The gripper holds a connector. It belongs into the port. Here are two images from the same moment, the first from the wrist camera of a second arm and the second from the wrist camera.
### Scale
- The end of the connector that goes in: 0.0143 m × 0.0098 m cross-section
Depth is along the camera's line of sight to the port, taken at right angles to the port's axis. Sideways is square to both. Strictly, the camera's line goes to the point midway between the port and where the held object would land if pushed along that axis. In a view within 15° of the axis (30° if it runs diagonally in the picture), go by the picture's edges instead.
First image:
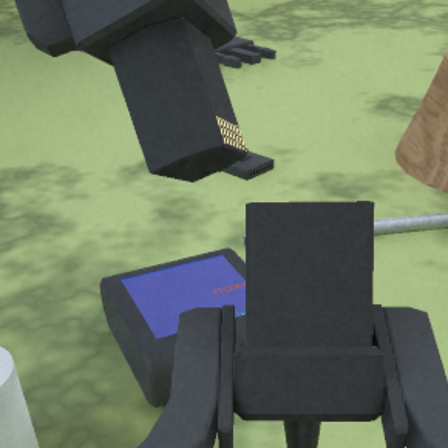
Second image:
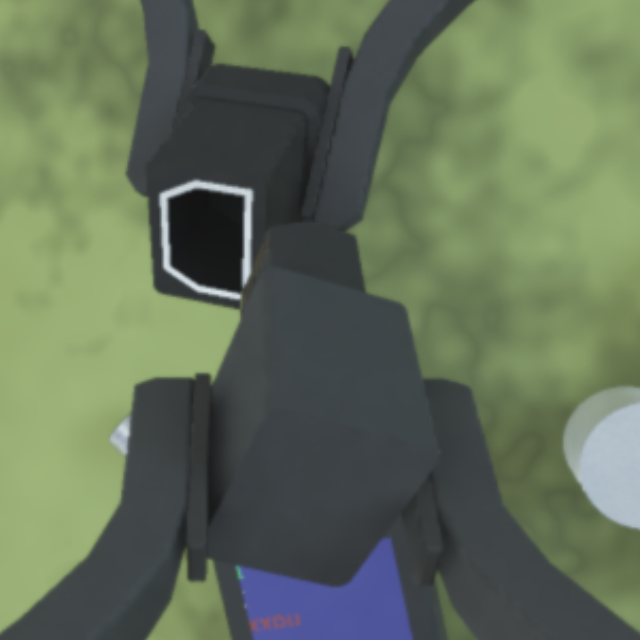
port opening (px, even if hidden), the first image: (303, 216)
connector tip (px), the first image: (204, 165)
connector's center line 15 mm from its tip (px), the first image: (167, 55)
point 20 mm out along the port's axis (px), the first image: (304, 65)
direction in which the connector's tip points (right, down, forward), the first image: [0.32, 0.94, 0.07]
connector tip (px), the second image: (292, 272)
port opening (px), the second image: (205, 240)
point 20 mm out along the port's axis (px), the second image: (147, 331)
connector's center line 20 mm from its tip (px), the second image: (301, 379)
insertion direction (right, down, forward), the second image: [0.36, -0.69, 0.63]
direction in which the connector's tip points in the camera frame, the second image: [0.04, -0.71, 0.71]
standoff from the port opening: 6 mm
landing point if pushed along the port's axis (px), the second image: (307, 243)
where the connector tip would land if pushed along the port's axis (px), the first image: (204, 214)
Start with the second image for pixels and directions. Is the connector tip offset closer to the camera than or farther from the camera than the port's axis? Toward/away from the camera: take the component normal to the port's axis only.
closer
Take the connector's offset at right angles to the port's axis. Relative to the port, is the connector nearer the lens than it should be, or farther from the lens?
Nearer
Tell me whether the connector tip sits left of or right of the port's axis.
right
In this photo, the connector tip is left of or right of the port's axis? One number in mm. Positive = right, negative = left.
11
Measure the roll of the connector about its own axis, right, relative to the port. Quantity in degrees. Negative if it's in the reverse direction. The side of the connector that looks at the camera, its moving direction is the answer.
18.4
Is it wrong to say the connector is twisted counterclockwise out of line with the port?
Yes
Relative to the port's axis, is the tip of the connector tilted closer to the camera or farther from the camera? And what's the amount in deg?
9.1° farther
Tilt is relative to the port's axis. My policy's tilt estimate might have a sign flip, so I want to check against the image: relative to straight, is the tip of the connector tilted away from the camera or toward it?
The tip is tilted away from the camera.
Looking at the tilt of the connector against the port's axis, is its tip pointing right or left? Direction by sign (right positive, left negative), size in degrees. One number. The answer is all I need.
-16.2
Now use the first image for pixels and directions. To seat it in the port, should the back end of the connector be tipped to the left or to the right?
right
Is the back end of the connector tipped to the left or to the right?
left
